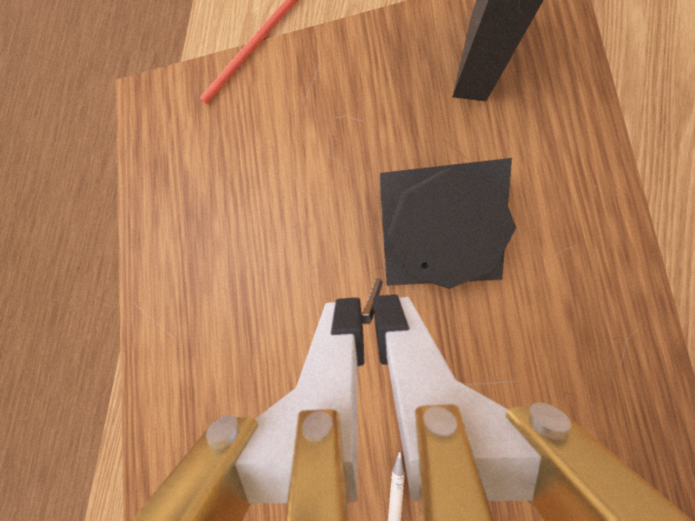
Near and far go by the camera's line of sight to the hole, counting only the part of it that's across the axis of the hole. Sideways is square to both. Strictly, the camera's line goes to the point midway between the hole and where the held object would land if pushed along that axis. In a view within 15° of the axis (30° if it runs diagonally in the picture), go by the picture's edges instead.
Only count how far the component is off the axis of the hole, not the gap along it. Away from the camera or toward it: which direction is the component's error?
Toward the camera.
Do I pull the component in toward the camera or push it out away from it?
Push it out away from the camera, 14.1 mm.
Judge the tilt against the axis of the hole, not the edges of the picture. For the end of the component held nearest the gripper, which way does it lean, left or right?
left
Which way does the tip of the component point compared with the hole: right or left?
Right
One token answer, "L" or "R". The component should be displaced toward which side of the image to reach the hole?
R
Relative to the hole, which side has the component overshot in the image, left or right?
Left
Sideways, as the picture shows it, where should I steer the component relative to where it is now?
Further right
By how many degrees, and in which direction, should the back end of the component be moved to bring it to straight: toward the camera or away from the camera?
5°, away from the camera
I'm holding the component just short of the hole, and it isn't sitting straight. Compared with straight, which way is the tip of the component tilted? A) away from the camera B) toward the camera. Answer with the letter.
A
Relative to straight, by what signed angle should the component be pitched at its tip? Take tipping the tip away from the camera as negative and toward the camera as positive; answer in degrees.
+5°
